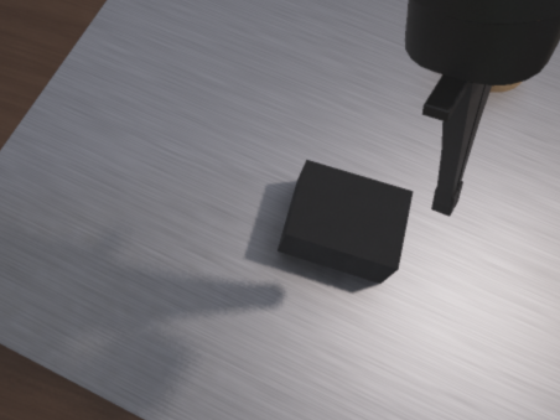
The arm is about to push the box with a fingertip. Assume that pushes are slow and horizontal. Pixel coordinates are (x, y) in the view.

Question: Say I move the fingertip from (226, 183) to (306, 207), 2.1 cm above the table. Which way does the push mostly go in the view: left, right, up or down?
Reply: right

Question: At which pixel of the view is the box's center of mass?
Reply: (343, 221)

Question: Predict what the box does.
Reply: It slides along with almost no turn.
